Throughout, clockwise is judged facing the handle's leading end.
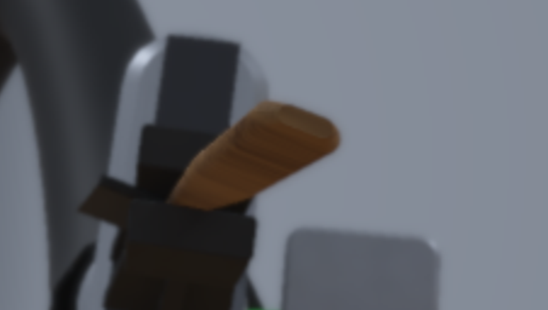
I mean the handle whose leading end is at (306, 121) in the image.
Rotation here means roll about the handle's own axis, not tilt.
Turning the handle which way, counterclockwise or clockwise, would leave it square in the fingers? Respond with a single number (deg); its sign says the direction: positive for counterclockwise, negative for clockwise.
11
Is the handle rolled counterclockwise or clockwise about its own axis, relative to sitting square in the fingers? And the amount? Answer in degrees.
clockwise, 11°
